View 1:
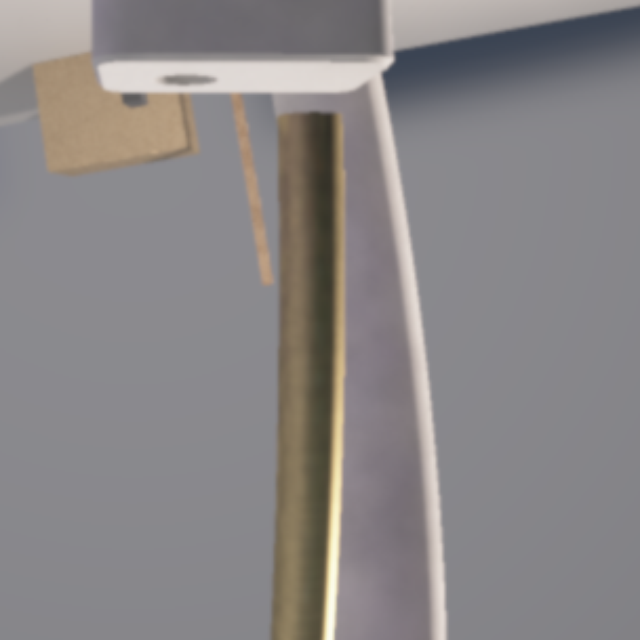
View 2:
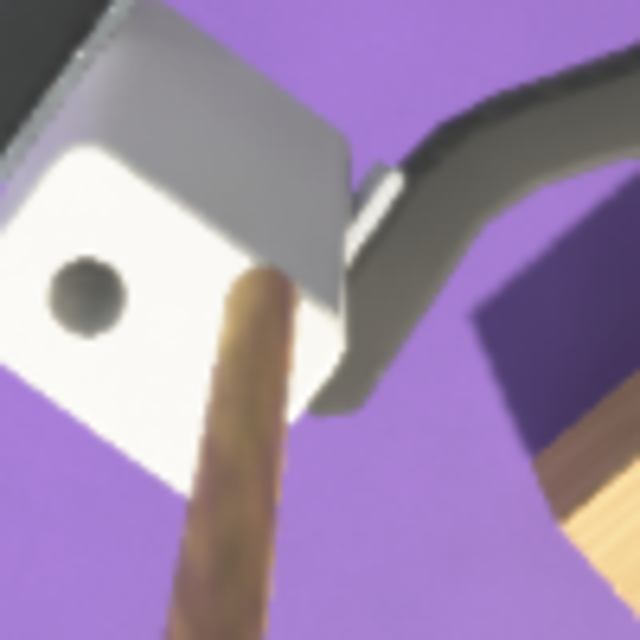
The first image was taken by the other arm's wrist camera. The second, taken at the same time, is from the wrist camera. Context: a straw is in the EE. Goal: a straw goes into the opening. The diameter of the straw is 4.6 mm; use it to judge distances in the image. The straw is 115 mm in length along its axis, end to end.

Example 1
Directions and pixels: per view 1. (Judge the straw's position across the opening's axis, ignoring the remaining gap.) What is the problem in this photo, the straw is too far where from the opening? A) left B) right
B

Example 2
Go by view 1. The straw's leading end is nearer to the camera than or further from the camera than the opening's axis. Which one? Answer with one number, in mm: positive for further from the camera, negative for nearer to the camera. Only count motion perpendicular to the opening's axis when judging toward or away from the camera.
-6.3

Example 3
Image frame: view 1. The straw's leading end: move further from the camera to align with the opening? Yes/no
yes

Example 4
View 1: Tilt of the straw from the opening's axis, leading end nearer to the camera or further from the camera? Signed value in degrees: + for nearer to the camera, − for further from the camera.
0

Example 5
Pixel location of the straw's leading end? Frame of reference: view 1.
[309, 115]

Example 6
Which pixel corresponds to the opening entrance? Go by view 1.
[184, 80]

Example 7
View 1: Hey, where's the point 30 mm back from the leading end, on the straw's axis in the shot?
[306, 534]

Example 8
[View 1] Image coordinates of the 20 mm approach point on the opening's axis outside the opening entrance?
[185, 338]

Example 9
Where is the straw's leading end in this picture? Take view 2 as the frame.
[262, 302]

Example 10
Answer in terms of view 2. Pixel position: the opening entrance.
[86, 297]

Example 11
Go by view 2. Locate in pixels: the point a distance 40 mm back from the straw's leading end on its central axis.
[223, 578]

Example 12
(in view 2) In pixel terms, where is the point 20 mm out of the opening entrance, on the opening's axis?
[47, 414]

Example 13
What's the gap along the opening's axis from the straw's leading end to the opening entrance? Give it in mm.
3.7 mm

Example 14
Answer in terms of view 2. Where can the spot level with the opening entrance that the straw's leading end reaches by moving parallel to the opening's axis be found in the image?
[264, 282]

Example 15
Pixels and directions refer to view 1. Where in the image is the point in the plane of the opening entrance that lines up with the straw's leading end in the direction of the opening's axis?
[308, 63]

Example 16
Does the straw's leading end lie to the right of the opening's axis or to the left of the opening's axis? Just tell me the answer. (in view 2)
right

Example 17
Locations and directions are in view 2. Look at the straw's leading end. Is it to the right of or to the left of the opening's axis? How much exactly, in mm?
right, 10.6 mm
